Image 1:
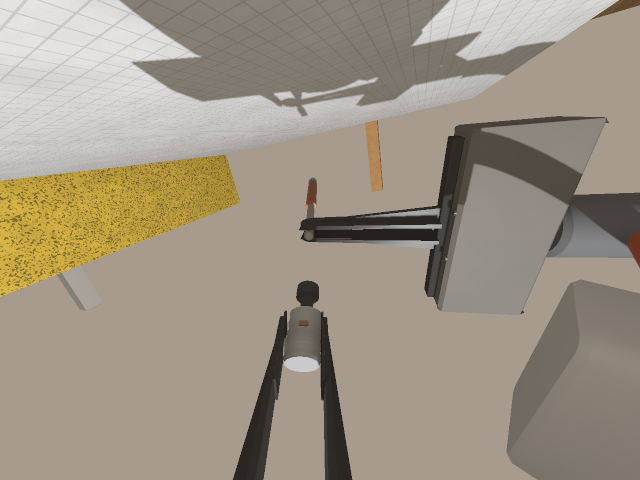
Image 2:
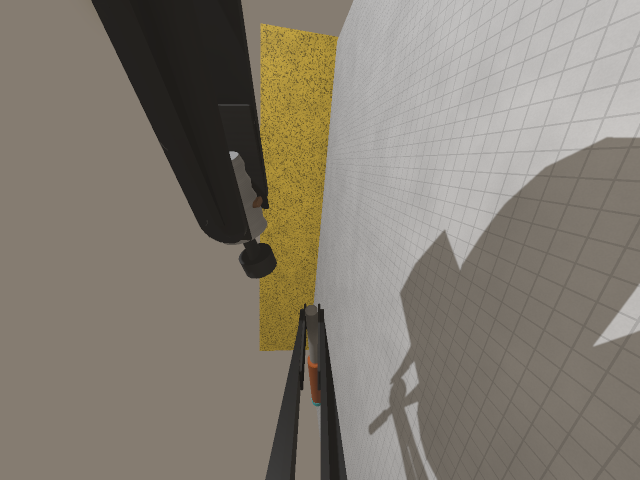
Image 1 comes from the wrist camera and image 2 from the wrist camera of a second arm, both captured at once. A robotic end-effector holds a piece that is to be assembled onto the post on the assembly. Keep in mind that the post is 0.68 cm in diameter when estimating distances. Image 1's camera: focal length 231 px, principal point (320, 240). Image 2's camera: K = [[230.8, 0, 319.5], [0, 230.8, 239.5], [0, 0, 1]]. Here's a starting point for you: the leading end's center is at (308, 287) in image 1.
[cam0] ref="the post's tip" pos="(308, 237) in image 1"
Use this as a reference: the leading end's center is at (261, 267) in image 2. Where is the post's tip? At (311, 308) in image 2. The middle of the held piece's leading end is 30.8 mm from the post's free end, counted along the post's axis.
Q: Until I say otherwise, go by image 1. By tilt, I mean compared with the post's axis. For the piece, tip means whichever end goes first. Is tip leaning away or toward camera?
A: toward

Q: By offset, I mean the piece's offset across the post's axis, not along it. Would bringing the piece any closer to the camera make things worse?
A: No

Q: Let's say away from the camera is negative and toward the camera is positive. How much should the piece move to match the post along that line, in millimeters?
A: +21.6 mm
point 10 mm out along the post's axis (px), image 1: (308, 243)
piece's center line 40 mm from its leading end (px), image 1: (303, 346)
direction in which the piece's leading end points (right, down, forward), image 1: [0.03, -0.63, 0.78]
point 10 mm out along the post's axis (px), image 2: (310, 297)
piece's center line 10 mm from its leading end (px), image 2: (253, 250)
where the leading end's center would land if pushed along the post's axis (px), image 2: (271, 306)
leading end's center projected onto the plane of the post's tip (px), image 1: (309, 261)

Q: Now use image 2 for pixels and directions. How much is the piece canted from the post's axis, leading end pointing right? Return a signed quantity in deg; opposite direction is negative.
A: 9
